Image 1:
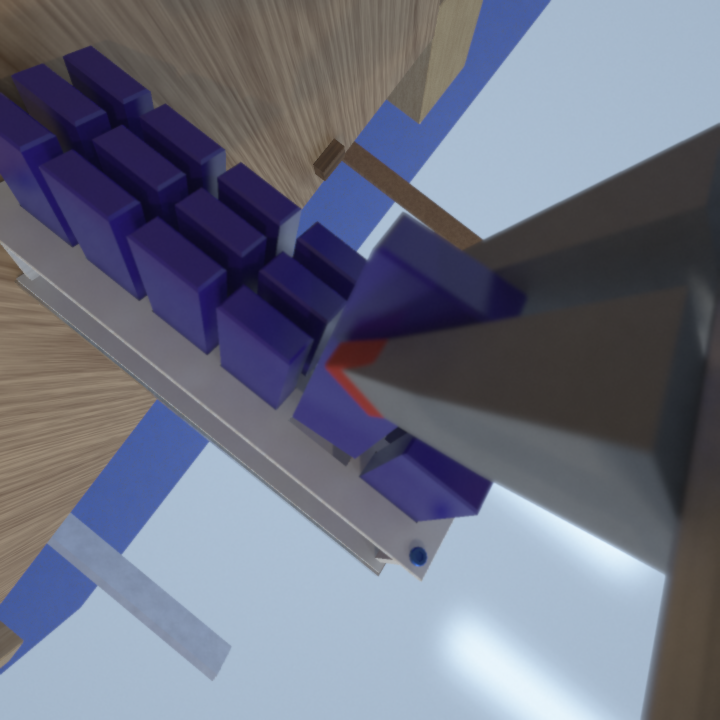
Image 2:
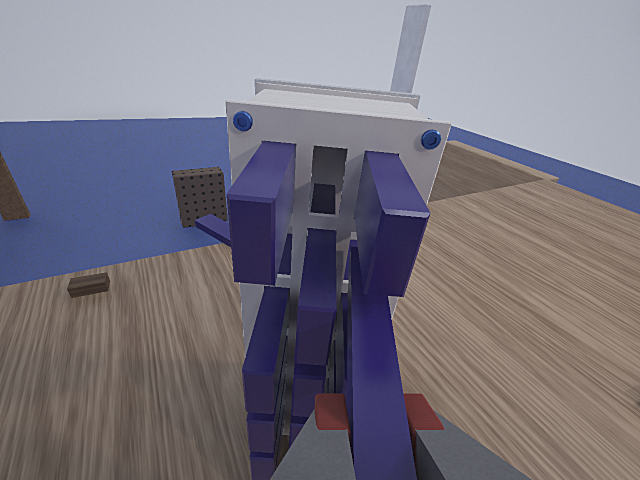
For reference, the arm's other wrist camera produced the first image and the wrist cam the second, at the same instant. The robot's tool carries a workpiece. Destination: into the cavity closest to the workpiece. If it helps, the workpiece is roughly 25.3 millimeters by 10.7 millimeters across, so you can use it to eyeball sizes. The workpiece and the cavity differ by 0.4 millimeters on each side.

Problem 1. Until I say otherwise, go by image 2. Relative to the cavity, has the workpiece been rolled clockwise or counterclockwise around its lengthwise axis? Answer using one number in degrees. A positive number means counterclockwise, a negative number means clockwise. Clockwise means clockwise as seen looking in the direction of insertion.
5
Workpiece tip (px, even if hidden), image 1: (331, 425)
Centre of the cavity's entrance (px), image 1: (326, 431)
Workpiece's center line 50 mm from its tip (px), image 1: (378, 367)
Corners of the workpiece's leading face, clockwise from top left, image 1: (309, 396), (366, 434), (353, 456), (295, 416)
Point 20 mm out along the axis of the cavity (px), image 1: (339, 416)
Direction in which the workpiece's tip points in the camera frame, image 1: [-0.29, 0.42, 0.86]
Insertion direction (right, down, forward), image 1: [-0.27, 0.39, 0.88]
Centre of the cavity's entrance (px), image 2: (360, 260)
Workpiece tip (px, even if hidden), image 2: (362, 272)
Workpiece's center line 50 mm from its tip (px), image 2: (370, 398)
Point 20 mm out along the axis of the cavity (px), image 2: (364, 293)
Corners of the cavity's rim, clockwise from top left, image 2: (351, 231), (380, 234), (369, 285), (342, 282)
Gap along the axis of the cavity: 8.2 mm
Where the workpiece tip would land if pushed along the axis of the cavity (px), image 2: (361, 260)
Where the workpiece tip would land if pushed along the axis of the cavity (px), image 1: (326, 431)
